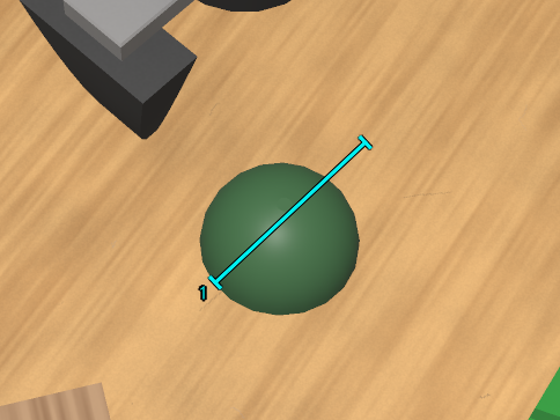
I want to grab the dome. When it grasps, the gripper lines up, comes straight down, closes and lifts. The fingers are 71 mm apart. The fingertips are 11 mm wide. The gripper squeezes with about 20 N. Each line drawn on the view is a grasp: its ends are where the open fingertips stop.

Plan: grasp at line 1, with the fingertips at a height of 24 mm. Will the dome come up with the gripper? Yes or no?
No
